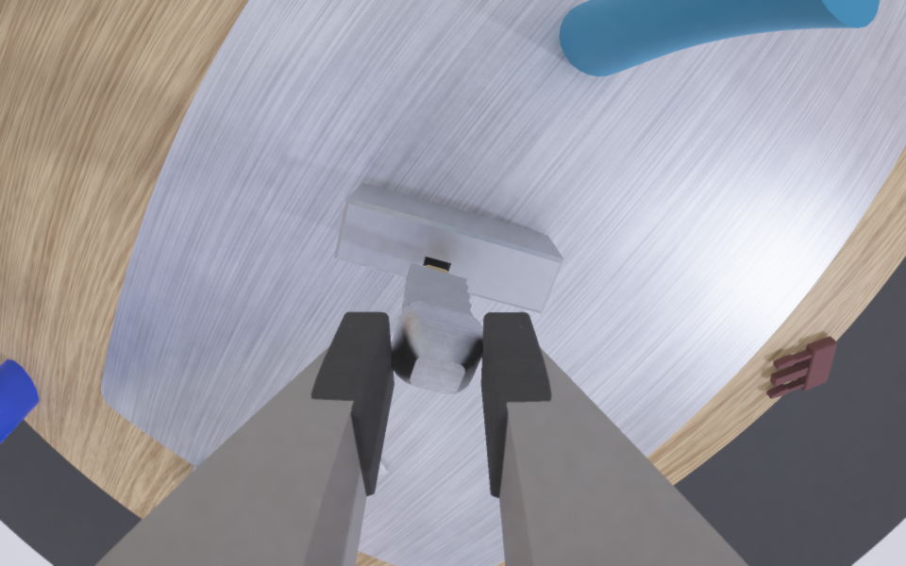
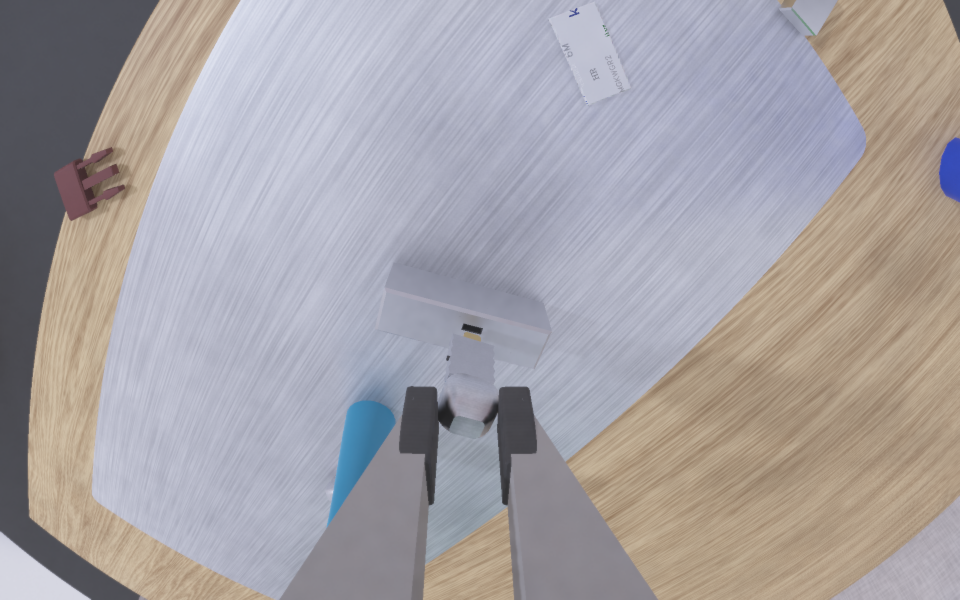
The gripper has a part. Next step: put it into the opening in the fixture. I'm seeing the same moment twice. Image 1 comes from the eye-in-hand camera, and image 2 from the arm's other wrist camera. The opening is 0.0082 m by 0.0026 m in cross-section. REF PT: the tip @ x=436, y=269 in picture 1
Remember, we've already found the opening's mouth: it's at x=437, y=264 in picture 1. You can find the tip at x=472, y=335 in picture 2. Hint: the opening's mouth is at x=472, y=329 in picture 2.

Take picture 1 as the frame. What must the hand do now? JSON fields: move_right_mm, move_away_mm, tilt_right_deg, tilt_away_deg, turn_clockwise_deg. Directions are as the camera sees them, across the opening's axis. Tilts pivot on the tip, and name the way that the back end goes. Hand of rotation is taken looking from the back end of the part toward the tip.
{"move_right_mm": 0.0, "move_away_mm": 0.1, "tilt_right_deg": -2, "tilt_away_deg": 0, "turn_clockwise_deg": -2}
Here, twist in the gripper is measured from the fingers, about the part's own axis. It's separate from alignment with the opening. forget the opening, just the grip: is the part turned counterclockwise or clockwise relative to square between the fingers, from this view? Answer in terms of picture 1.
clockwise
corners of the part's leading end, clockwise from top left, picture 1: x=428, y=264, x=445, y=269, x=444, y=273, x=427, y=268
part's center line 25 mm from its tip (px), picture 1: x=436, y=304
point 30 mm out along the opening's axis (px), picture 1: x=433, y=304
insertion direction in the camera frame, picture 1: [0.00, -0.40, 0.92]
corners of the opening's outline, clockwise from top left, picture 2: x=464, y=324, x=482, y=328, x=480, y=333, x=462, y=329
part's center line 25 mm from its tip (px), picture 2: x=470, y=369
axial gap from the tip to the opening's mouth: 5 mm
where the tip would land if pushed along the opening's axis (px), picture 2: x=472, y=329
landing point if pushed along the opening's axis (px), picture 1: x=437, y=264
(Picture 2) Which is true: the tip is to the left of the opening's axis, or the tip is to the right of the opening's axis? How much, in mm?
0 mm
